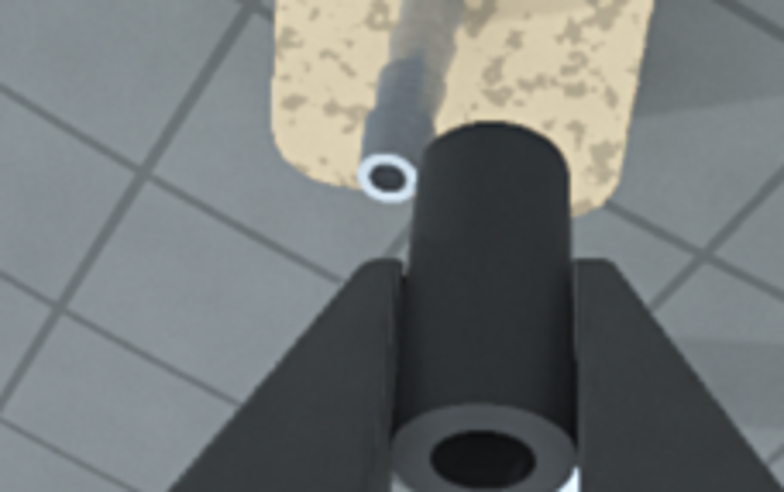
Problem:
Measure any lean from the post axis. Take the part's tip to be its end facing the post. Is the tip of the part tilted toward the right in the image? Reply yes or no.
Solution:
no

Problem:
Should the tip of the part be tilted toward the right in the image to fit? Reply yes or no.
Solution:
yes

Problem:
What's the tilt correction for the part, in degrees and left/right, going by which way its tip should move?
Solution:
5° right

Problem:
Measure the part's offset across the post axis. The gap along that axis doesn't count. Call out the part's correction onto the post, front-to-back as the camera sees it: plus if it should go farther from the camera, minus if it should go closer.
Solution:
+4.8 mm

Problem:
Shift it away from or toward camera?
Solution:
Away

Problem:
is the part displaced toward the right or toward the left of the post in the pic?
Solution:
toward the right

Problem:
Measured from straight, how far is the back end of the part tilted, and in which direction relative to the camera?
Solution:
3°, away from the camera
